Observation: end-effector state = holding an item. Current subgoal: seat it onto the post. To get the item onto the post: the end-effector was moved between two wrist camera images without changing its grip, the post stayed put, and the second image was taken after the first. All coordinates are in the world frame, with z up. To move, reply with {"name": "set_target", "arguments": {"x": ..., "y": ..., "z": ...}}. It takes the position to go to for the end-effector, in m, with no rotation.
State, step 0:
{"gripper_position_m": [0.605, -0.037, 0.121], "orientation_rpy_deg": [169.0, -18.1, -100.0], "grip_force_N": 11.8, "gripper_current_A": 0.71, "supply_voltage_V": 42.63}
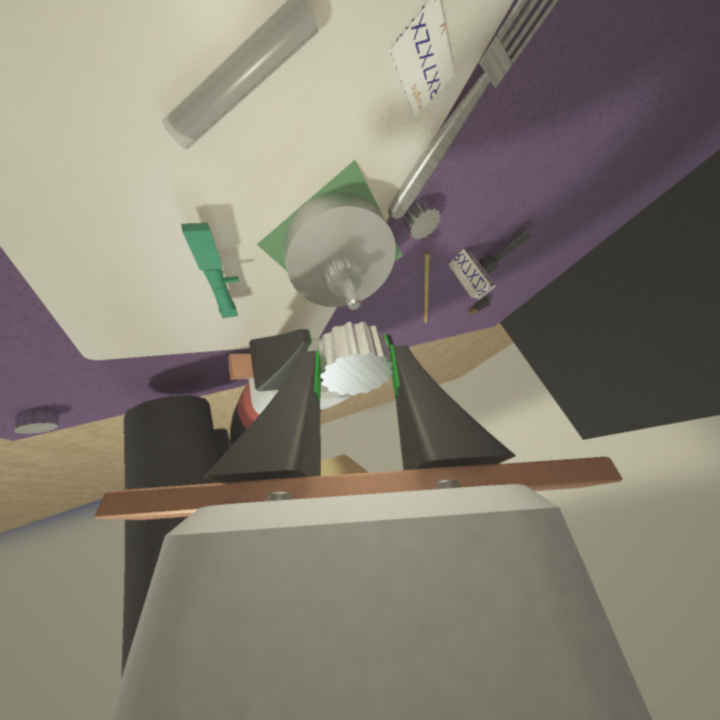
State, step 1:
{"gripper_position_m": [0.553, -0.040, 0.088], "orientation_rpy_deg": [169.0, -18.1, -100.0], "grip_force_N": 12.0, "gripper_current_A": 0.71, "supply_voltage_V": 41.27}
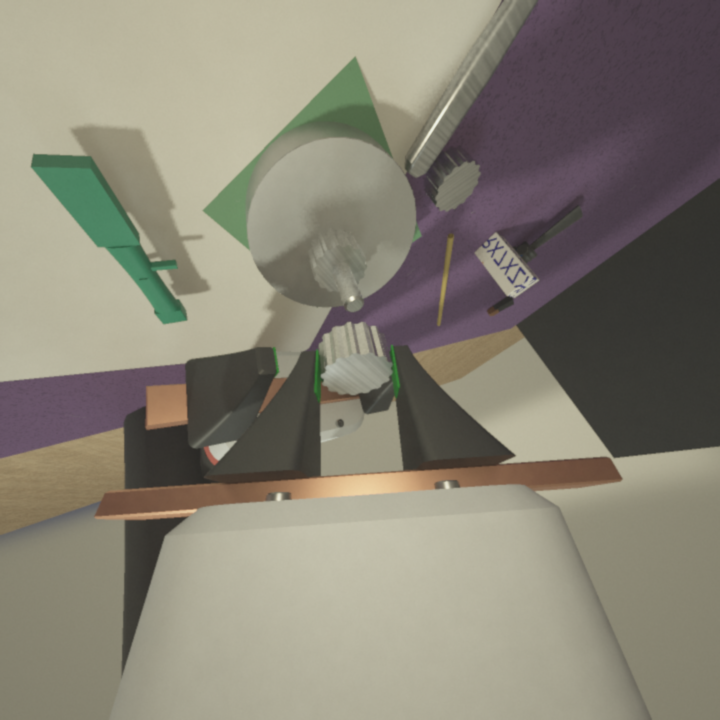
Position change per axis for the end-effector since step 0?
[-0.052, -0.003, -0.033]
